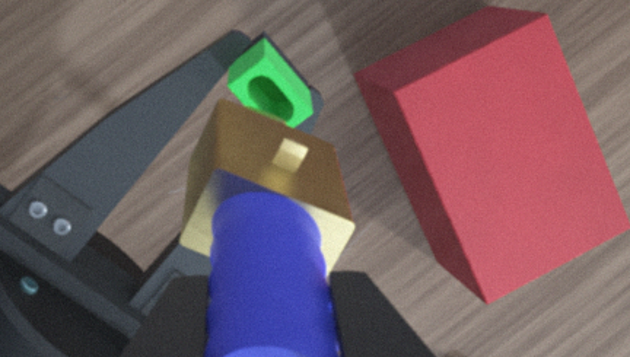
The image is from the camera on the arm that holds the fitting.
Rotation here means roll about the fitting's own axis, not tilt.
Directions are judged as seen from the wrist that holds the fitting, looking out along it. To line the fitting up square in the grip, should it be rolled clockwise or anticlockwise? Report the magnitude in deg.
Anticlockwise, 26.9°
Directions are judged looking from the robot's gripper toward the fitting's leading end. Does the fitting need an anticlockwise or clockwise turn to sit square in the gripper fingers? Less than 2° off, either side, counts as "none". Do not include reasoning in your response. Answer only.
Anticlockwise
